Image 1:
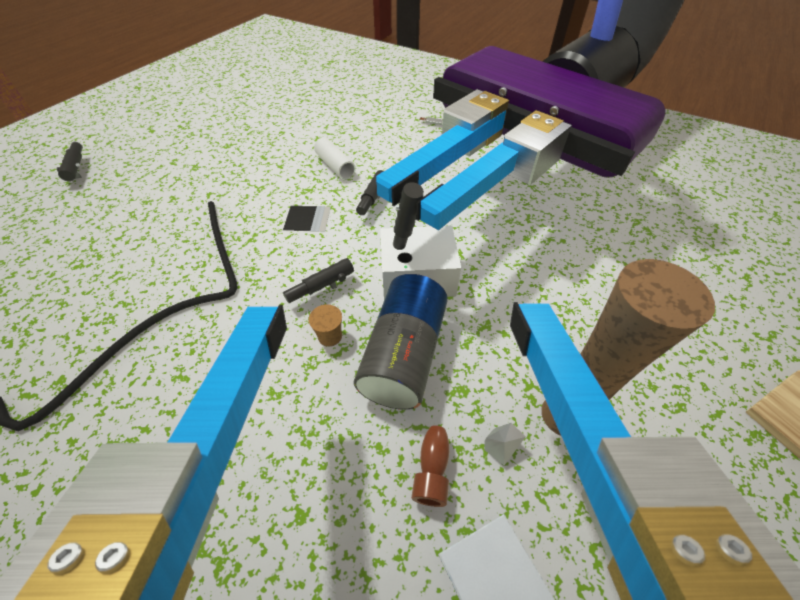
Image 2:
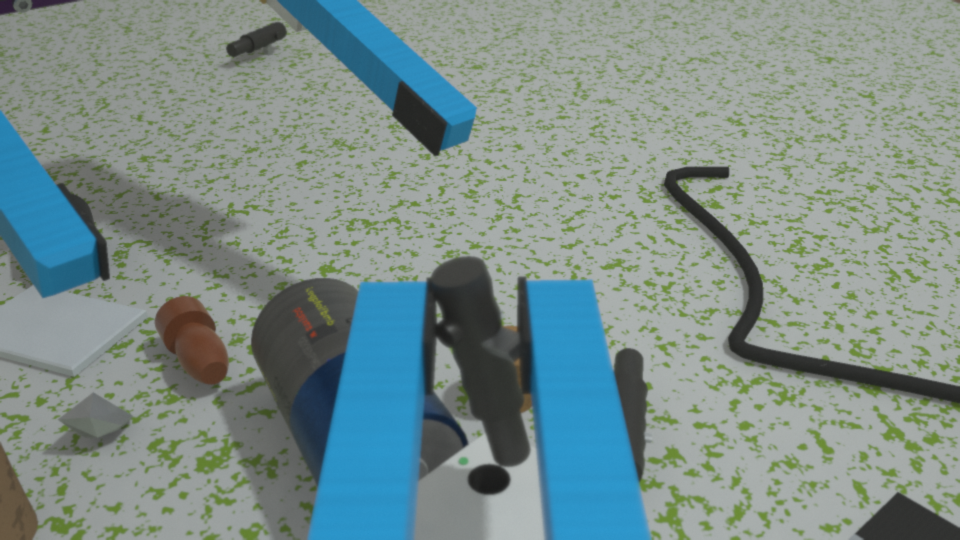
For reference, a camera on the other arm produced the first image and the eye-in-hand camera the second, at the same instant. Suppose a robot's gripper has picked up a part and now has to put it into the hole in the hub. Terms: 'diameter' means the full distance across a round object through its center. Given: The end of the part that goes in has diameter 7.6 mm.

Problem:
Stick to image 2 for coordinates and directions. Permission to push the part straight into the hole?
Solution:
Not yet. Swing the part's rear end 13 deg right, pivoting on its lower end. Shift the part 5 mm left. Then push it straight in.
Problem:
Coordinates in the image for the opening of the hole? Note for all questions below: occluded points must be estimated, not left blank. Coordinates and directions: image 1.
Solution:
(404, 257)
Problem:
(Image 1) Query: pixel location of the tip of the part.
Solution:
(399, 244)
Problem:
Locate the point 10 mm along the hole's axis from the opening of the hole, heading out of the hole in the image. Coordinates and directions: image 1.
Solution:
(404, 244)
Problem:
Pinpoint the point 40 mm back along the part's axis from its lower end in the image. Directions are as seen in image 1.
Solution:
(412, 194)
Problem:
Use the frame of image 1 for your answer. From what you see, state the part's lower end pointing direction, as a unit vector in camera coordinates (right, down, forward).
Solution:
[-0.16, 0.47, 0.87]
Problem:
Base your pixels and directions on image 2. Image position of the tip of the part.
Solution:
(512, 453)
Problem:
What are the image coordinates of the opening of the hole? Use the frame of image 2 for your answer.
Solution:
(489, 479)
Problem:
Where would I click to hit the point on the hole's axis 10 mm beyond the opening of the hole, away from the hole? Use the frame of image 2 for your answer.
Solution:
(489, 441)
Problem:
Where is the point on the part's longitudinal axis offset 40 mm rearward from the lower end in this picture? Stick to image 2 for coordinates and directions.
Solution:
(462, 284)
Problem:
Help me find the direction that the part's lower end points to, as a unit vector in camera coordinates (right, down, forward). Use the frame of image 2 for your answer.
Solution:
[0.23, 0.83, 0.50]
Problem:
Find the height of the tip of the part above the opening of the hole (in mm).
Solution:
7 mm
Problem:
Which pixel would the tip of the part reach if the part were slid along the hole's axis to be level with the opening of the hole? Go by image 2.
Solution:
(511, 479)
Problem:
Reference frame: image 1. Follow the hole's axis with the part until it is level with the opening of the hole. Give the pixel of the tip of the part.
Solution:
(399, 253)
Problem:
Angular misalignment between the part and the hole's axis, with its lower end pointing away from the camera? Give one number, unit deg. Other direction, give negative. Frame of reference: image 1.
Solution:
9
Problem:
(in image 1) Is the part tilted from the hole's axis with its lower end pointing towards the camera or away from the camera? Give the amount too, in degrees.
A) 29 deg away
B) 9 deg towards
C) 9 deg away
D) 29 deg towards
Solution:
C
